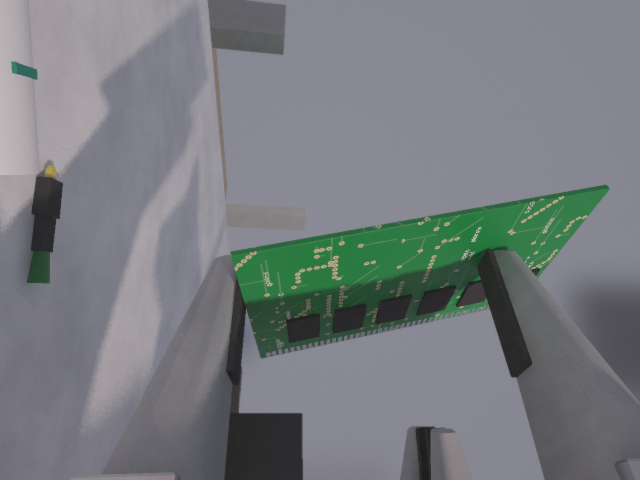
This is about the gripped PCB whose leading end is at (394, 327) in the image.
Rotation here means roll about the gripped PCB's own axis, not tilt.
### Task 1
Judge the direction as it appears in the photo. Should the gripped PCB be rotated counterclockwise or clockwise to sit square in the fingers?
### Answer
clockwise
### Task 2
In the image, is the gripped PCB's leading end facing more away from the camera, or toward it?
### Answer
away
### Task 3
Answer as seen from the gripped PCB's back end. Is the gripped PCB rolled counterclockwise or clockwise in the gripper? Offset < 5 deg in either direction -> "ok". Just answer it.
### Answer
counterclockwise
